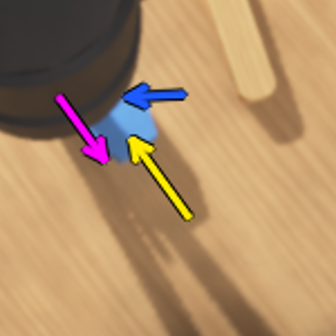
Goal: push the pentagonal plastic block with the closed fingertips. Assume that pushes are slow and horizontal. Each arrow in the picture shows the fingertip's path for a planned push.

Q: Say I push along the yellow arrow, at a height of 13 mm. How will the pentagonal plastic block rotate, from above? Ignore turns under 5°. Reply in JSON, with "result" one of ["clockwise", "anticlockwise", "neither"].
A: {"result": "neither"}
